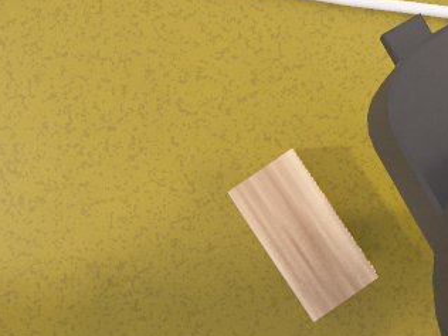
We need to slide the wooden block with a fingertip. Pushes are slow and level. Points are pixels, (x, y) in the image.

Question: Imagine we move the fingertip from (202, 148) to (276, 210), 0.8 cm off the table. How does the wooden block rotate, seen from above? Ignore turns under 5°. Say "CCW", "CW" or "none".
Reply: none
